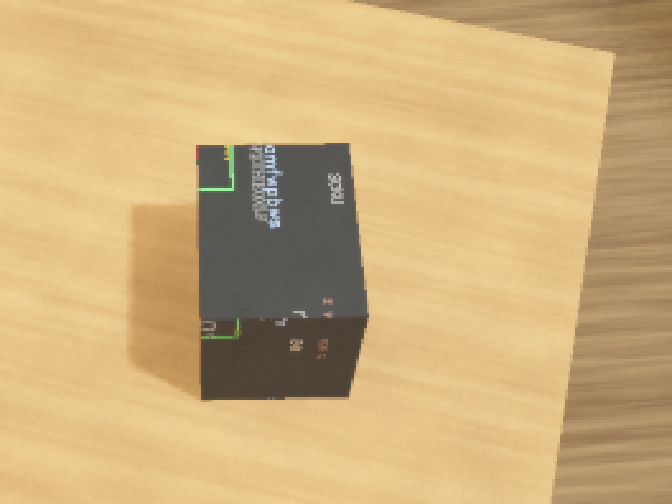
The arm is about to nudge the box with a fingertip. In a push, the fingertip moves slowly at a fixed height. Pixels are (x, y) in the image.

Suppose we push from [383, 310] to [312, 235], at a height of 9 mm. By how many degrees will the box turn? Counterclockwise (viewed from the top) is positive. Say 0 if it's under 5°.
23
